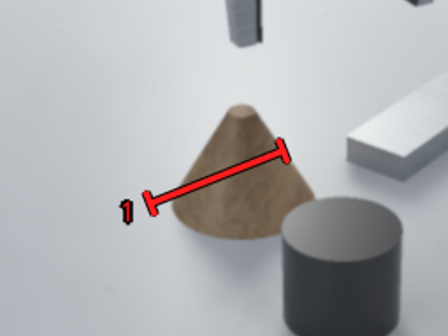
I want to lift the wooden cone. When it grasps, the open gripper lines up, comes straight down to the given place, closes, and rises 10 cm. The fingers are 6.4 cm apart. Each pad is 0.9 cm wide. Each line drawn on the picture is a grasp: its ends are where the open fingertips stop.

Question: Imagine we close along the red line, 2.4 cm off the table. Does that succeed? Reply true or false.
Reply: false
